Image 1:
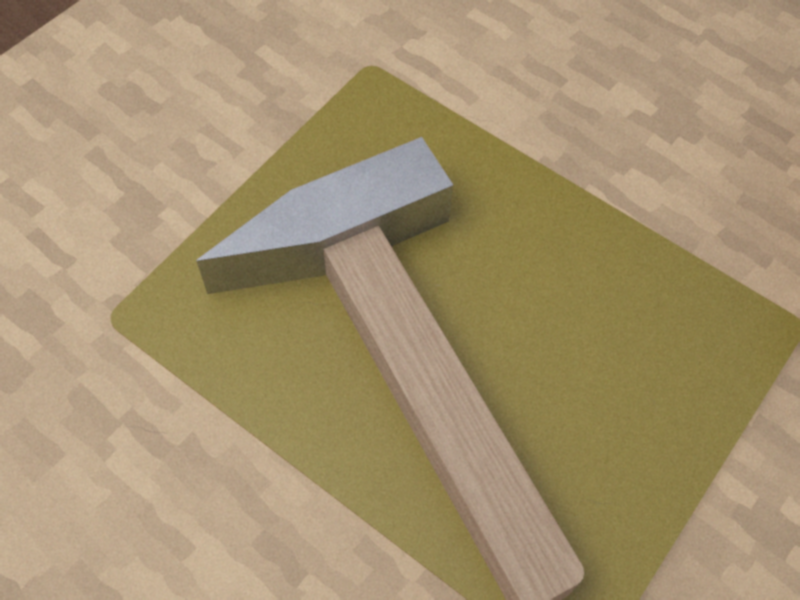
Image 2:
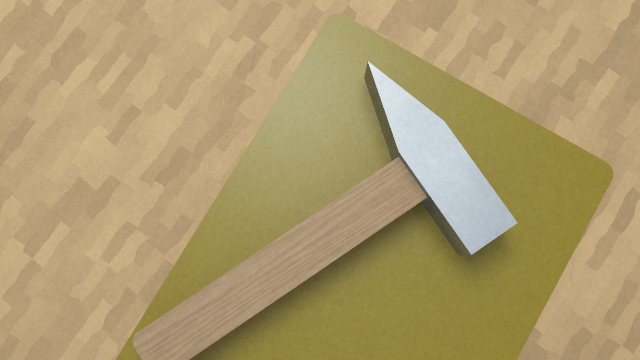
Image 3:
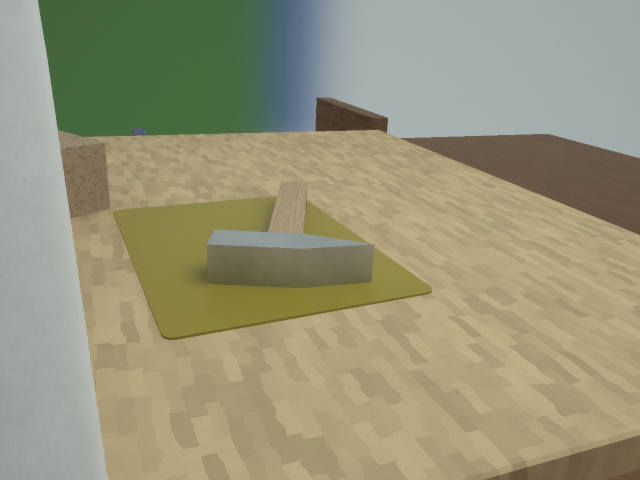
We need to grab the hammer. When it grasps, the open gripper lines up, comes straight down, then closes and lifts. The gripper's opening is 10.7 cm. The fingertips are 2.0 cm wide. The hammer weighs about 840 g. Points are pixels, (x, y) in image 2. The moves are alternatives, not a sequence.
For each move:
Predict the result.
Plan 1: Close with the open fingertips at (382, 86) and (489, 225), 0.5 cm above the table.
A finger hits the hammer on the way in.
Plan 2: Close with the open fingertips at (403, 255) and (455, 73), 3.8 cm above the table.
The fingers miss it, and close on air.
